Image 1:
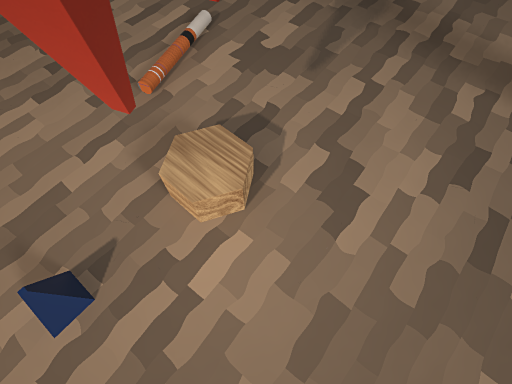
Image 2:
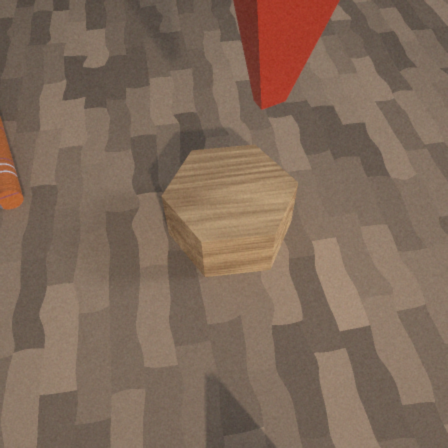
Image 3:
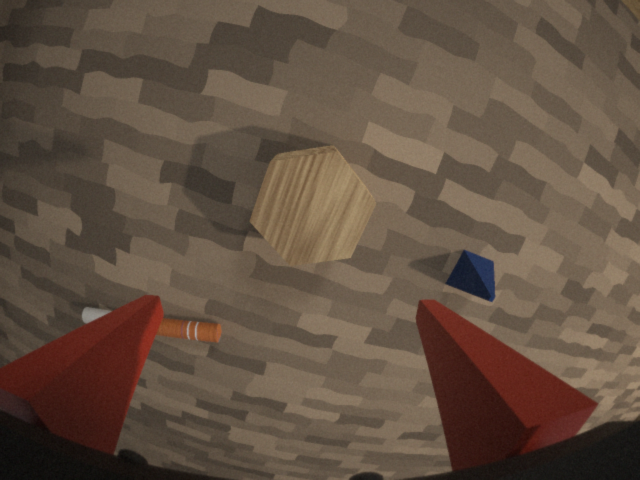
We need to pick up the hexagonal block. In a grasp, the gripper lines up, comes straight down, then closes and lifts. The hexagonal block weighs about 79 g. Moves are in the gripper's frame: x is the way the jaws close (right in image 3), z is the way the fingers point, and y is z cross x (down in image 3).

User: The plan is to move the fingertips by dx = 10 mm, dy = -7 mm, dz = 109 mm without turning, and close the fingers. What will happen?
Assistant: It's held firmly, and lifts cleanly.
